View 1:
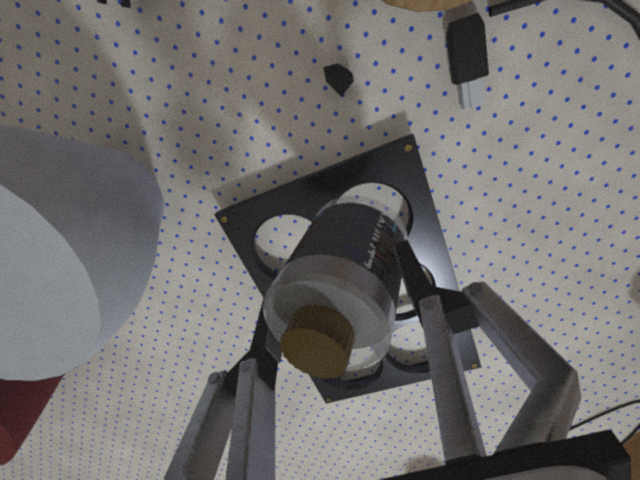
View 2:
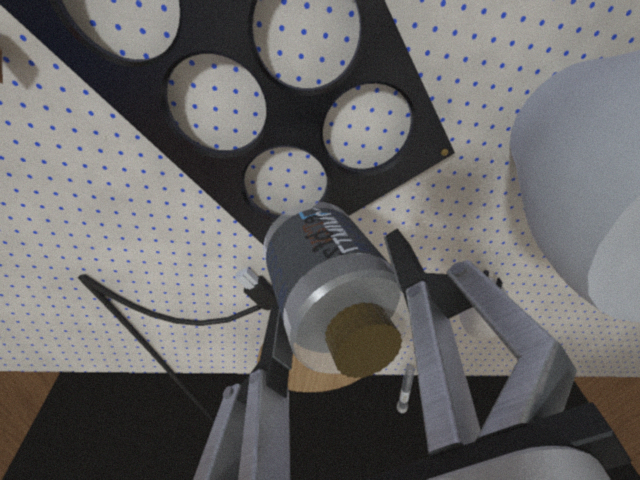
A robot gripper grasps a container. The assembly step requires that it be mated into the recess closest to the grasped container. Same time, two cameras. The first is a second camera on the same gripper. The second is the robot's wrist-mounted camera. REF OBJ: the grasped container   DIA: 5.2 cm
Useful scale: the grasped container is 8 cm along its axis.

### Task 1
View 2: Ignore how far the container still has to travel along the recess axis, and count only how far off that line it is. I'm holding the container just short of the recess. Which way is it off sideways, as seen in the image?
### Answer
Right.

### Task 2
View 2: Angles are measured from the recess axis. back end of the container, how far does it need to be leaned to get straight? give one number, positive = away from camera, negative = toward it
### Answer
+10°

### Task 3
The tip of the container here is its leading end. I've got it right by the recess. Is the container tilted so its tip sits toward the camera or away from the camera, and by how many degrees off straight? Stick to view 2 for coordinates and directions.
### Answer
Tip away from the camera, 10°

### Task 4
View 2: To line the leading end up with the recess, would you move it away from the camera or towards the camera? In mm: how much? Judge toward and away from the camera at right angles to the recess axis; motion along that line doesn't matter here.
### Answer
9 mm towards

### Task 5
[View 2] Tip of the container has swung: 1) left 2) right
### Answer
1

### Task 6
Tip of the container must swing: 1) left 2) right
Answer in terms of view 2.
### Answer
2
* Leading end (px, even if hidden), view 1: [359, 237]
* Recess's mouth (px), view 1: [370, 221]
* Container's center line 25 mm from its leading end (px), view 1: [348, 264]
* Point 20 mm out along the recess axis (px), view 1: [372, 234]
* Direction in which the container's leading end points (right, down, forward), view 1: [0.30, -0.53, 0.79]
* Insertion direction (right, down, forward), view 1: [0.06, -0.45, 0.89]
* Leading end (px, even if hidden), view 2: [310, 244]
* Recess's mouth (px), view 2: [286, 187]
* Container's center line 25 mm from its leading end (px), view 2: [323, 268]
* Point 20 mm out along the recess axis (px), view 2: [286, 205]
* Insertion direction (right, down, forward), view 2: [-0.08, -0.63, 0.77]
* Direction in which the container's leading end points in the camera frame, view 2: [-0.29, -0.47, 0.83]
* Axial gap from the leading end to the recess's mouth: 47 mm
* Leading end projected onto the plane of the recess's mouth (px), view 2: [305, 198]
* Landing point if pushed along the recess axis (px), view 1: [356, 206]
